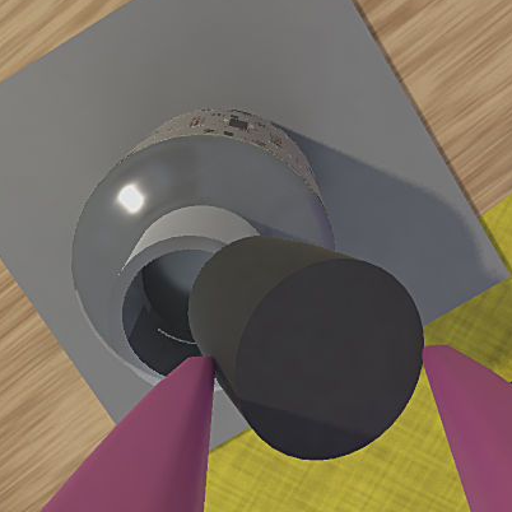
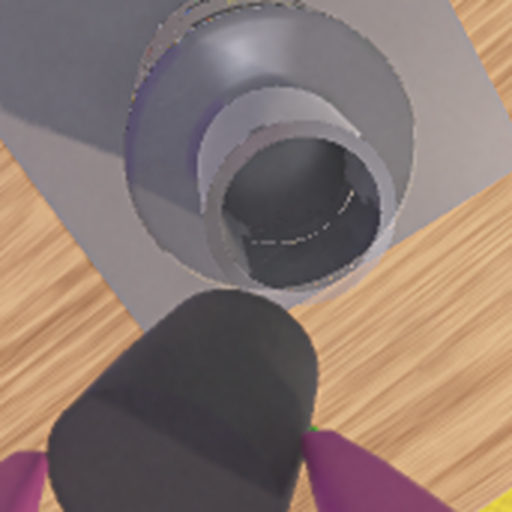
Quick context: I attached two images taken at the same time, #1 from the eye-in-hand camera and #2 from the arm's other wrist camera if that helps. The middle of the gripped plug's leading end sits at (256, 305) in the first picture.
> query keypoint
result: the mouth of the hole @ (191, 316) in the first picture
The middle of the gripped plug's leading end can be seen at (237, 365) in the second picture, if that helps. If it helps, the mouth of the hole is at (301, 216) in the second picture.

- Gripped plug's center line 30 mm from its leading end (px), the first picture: (317, 349)
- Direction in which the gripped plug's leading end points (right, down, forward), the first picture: [-0.38, -0.16, 0.91]
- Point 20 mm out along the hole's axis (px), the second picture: (318, 252)
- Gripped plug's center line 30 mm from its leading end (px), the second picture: (175, 468)
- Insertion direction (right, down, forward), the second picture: [0.00, -0.34, 0.94]
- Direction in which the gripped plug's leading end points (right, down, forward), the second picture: [0.36, -0.35, 0.86]
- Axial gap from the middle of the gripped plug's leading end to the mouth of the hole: 35.5 mm
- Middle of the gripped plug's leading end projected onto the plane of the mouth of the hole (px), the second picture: (224, 281)
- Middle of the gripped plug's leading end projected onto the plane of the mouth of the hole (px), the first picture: (258, 261)
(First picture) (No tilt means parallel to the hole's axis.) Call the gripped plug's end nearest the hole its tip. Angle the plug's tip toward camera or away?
toward
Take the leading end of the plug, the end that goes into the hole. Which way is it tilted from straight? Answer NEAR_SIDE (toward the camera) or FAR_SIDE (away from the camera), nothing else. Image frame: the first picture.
FAR_SIDE
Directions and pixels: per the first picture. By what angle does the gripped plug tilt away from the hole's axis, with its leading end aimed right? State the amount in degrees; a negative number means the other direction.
-20.8
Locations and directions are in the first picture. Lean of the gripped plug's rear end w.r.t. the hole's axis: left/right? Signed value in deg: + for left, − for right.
-20.8
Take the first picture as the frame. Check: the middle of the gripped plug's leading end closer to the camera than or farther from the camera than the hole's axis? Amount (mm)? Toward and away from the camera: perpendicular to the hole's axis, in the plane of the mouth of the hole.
Closer, 16.4 mm
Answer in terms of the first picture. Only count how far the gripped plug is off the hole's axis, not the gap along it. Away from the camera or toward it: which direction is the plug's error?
Toward the camera.
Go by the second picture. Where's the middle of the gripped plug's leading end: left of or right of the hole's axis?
Left
